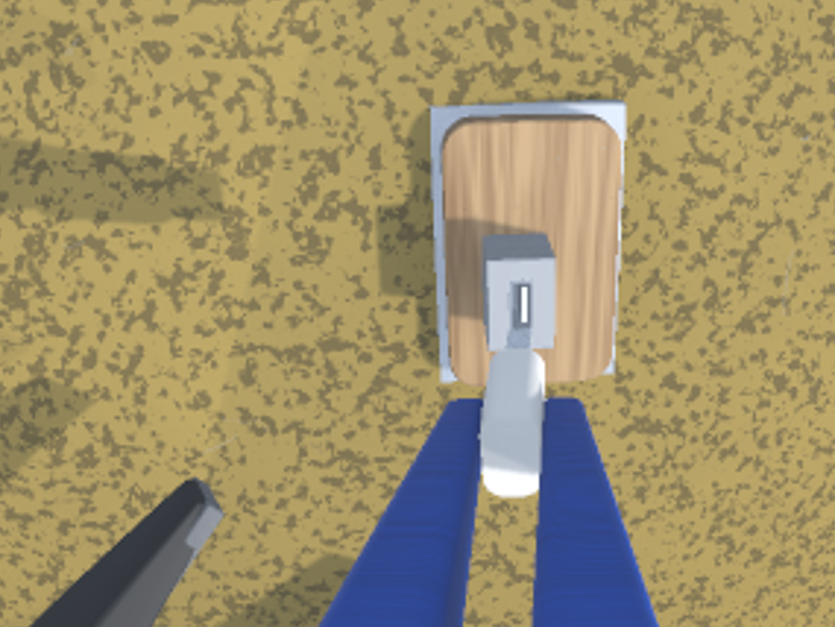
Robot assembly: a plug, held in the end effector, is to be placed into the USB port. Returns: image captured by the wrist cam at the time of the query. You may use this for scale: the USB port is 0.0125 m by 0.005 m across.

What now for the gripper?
Swing the plug's rear end 8.4° right, pivoting on its tip. Turn it 2.2° clockwise, as seen from its rear end. Shift the plug 3 mm right and 9 mm to the far side. Then slide it straight in.
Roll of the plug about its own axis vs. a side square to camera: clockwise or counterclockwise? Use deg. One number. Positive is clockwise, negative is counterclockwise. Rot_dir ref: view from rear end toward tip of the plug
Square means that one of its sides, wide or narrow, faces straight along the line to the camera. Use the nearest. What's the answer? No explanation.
-7.4
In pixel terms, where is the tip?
(521, 356)
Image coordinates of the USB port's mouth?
(521, 306)
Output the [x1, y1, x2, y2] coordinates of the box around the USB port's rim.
[510, 281, 531, 329]
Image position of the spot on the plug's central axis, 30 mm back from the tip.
(513, 439)
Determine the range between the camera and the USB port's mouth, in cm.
21.3 cm
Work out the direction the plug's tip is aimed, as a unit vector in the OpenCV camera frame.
[0.01, -0.49, 0.87]
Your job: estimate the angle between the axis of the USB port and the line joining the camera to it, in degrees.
24.7°
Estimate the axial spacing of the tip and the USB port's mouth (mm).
42 mm
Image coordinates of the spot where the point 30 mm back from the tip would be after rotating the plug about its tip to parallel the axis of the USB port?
(540, 438)
